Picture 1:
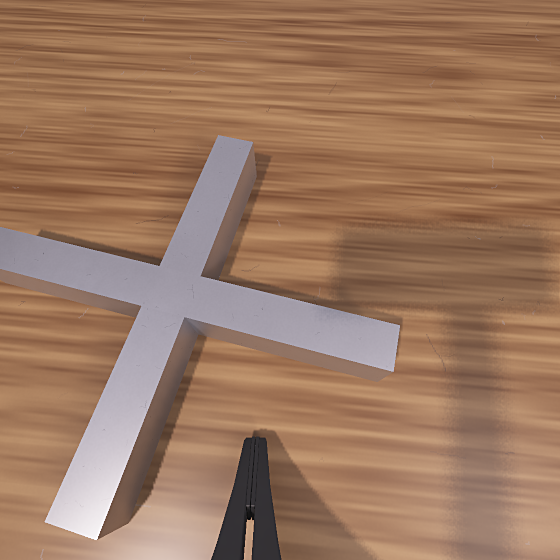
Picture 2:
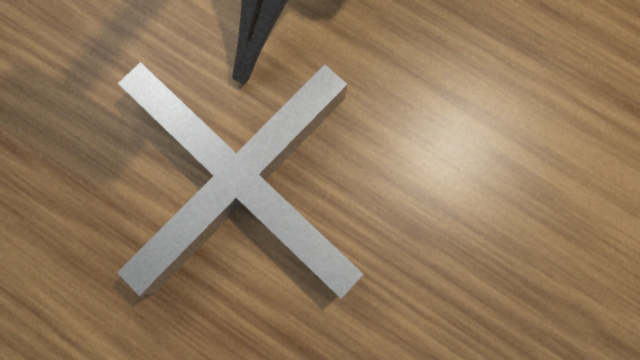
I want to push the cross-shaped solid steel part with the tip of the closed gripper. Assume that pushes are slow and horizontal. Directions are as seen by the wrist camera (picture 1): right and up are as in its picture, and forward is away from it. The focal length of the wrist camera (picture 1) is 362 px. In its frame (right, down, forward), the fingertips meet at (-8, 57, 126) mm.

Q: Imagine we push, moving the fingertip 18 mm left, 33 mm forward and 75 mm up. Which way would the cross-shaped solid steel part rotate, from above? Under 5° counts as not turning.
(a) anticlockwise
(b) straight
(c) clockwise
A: a

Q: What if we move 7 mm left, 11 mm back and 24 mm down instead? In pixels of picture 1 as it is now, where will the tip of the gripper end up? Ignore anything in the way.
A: (231, 532)
